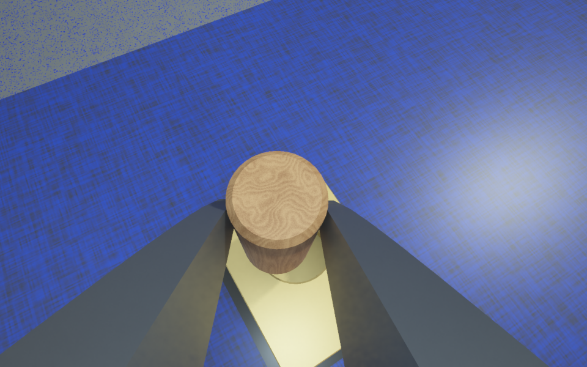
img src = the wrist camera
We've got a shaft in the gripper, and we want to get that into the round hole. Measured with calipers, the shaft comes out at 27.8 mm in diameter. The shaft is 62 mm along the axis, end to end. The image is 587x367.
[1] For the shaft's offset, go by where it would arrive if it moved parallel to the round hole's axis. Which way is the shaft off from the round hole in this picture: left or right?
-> left
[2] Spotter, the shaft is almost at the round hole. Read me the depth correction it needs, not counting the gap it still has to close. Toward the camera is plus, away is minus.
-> -2.1 mm
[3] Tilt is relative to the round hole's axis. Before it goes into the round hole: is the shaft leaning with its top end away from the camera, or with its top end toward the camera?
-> toward
